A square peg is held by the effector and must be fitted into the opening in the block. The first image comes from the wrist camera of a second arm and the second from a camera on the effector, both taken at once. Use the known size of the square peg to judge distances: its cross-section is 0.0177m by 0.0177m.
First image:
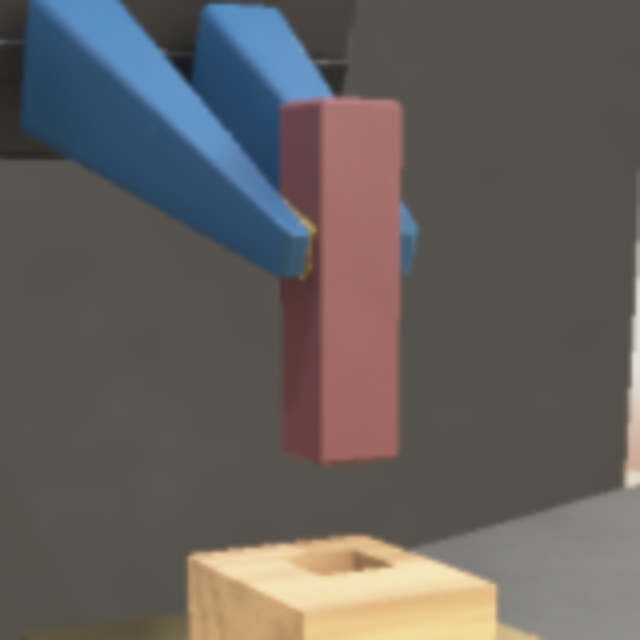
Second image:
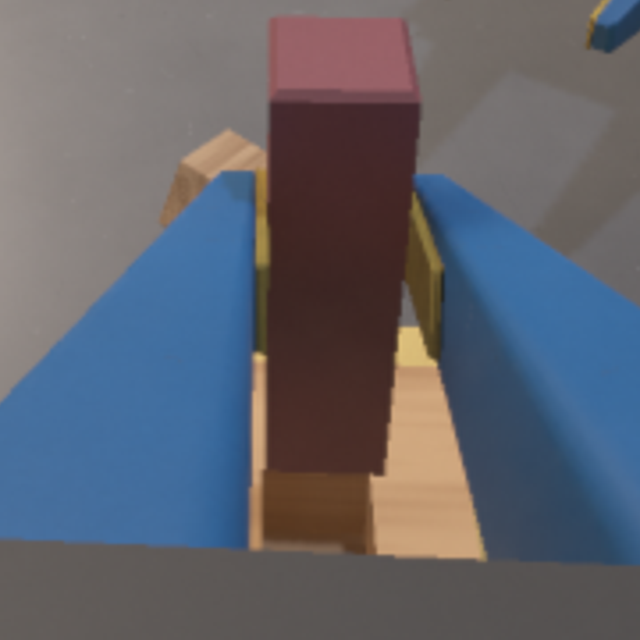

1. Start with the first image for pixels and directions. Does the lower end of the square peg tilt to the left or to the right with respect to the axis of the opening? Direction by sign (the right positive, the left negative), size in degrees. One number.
0
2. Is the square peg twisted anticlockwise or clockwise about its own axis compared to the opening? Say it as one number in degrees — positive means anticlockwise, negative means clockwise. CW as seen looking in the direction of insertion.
0
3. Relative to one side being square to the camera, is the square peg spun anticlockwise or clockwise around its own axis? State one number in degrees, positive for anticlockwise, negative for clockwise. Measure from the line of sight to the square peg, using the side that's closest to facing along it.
30
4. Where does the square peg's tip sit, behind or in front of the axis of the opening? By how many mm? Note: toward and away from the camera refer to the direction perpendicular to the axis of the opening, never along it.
0 mm
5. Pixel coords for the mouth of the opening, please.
(338, 562)
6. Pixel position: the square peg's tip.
(339, 457)
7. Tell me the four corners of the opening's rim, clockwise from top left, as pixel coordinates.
(279, 558), (353, 549), (397, 566), (321, 576)
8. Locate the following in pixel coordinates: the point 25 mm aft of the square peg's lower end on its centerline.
(339, 336)
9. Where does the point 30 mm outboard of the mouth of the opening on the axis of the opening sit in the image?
(338, 422)
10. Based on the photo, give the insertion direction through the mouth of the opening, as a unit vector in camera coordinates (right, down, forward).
[-0.01, 0.96, 0.27]
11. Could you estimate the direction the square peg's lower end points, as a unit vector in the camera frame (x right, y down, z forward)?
[-0.01, 0.96, 0.27]
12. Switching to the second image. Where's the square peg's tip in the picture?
(321, 427)
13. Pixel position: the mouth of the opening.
(317, 519)
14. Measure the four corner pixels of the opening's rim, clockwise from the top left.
(261, 468), (369, 472), (378, 575), (260, 570)
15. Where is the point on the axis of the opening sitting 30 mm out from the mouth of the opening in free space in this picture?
(323, 398)
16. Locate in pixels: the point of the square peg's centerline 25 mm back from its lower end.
(327, 314)
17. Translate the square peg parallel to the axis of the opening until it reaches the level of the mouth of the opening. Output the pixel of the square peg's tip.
(317, 517)
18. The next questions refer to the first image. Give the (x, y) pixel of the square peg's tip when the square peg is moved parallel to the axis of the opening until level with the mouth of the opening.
(338, 562)
